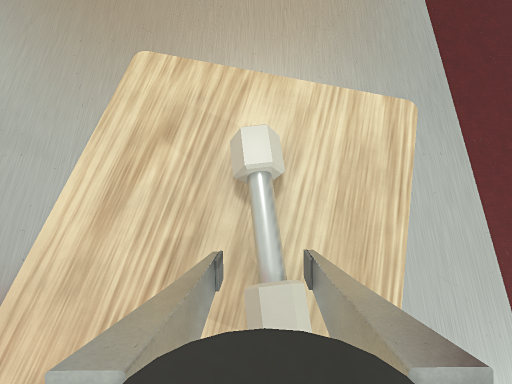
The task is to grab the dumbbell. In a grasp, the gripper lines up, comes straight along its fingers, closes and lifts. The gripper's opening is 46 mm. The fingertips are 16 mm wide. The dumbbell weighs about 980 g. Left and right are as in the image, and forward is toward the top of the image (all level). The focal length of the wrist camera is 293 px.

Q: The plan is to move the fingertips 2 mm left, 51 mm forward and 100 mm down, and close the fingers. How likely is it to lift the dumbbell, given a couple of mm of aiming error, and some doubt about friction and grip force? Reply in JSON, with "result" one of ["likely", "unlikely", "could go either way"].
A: {"result": "likely"}
